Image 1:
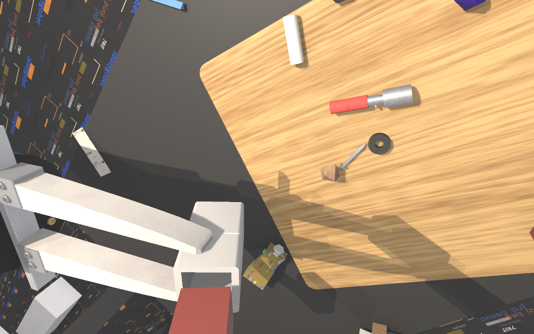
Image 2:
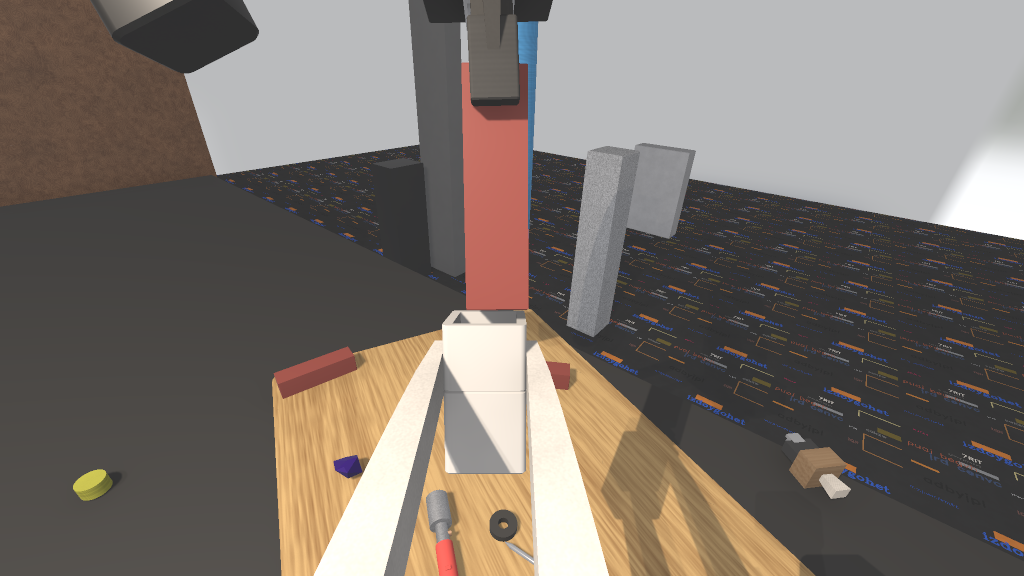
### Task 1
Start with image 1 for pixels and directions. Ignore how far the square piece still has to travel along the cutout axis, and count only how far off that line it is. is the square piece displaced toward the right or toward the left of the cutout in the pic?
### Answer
toward the right

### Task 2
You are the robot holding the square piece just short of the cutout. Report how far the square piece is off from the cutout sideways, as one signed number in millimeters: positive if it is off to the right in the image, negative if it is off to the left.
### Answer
+1.5 mm

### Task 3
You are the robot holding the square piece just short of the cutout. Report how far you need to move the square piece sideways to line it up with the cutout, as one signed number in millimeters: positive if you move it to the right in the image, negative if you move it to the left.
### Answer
-1.5 mm

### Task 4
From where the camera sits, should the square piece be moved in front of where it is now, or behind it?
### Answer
in front

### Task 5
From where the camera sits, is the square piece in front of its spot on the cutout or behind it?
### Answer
behind

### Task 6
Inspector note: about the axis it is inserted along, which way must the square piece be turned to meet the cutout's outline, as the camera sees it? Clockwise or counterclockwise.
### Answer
clockwise
